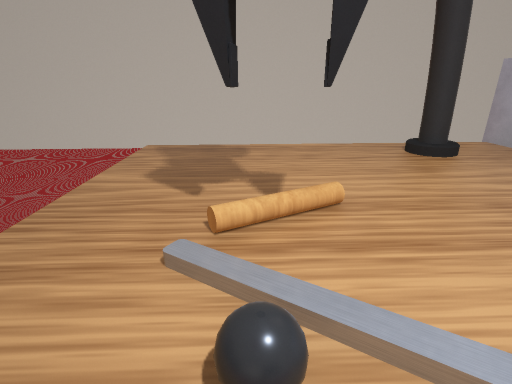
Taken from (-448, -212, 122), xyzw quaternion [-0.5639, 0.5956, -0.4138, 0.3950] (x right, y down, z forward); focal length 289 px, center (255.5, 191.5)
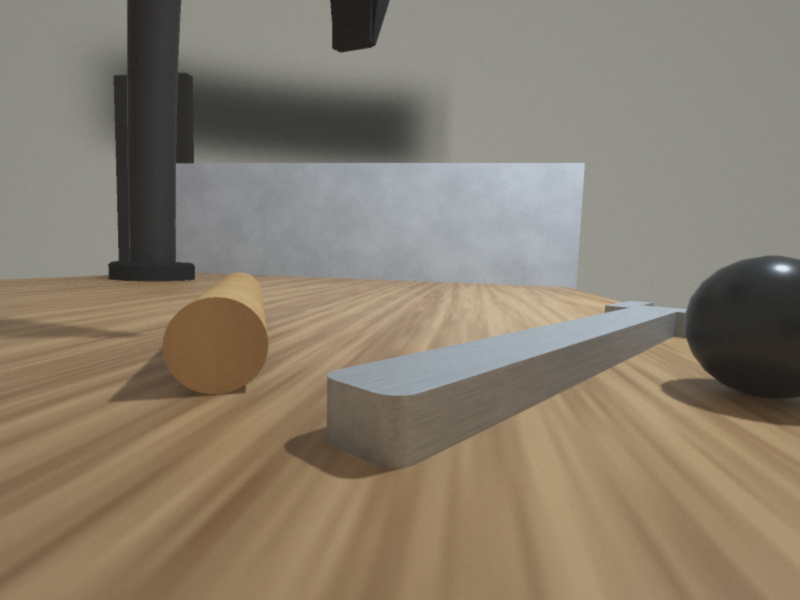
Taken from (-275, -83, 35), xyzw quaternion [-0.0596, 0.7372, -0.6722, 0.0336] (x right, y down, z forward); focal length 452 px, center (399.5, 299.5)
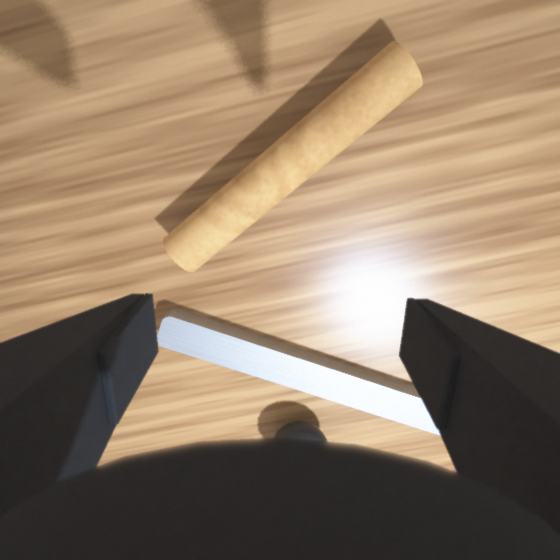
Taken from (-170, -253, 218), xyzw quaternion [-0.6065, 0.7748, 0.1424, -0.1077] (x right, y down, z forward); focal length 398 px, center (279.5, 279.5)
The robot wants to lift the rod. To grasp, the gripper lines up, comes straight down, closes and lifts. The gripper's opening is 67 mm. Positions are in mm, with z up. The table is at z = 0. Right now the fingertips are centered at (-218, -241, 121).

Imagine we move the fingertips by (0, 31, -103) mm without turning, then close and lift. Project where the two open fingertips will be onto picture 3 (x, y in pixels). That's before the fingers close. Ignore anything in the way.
(159, 247) and (287, 249)

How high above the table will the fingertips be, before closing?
18 mm

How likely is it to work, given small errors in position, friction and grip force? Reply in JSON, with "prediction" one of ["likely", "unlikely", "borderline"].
{"prediction": "unlikely"}
